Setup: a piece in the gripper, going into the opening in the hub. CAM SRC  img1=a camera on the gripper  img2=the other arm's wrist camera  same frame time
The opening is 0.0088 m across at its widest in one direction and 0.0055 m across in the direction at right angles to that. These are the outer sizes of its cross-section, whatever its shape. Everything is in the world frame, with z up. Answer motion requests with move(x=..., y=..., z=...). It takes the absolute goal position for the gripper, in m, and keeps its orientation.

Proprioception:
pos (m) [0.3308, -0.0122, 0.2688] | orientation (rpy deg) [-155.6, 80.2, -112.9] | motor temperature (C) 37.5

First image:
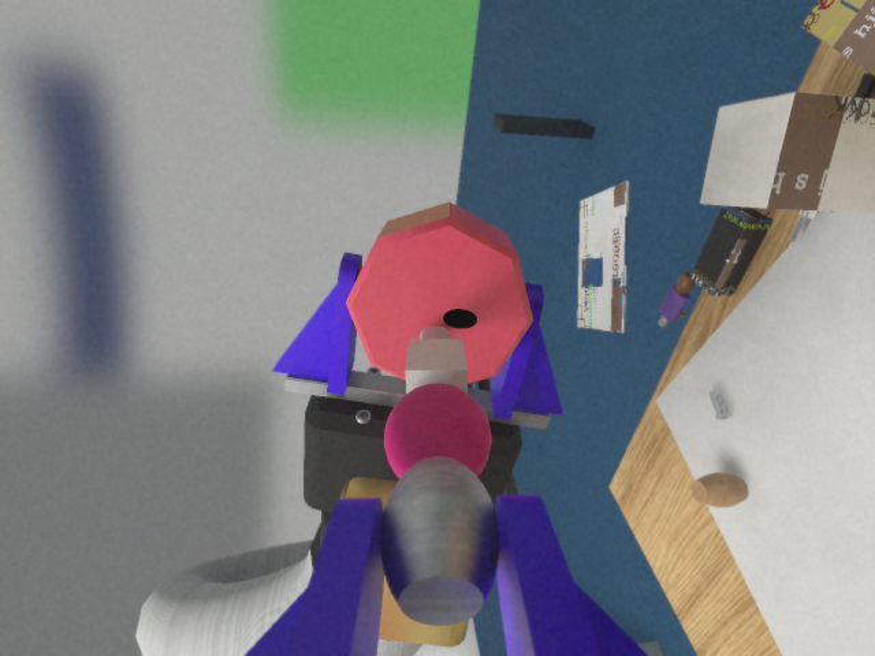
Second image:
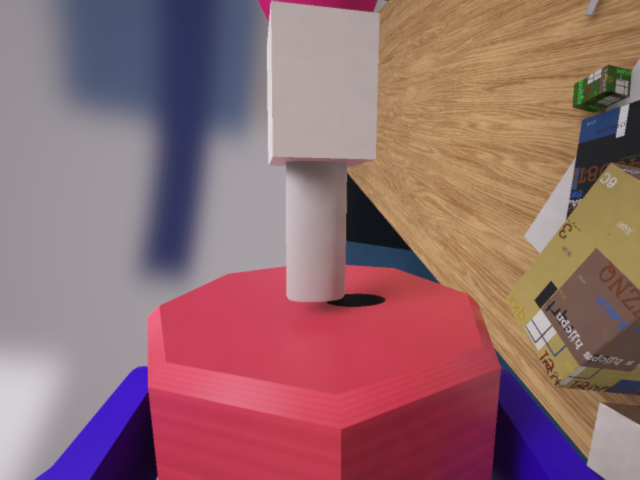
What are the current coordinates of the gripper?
[0.3308, -0.0122, 0.2688]

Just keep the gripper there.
move(x=0.3308, y=-0.0122, z=0.2688)
